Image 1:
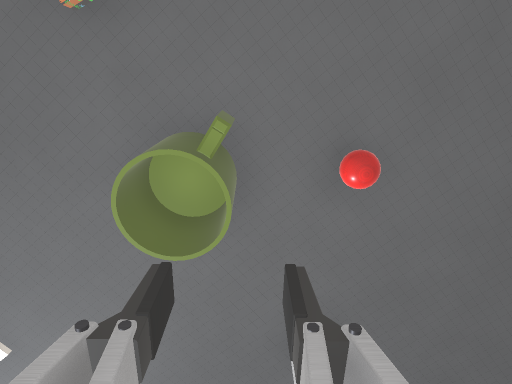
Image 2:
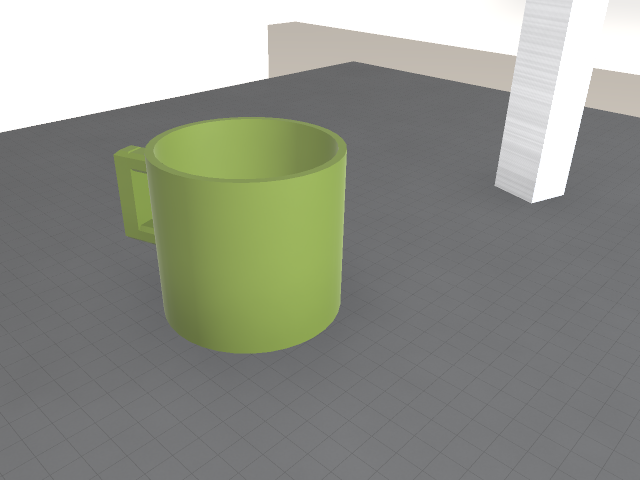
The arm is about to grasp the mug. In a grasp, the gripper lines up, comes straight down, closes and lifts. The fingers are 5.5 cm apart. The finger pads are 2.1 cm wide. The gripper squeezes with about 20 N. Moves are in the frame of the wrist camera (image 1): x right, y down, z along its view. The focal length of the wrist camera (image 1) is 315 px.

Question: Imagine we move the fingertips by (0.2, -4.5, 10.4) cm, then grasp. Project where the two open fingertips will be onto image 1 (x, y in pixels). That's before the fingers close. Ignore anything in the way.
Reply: (209, 192) and (275, 193)

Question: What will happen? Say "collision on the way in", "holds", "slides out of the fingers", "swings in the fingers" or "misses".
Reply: holds

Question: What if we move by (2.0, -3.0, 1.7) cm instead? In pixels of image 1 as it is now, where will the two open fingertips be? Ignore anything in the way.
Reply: (217, 220) and (316, 221)

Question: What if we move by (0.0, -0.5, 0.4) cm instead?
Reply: (175, 270) and (282, 272)
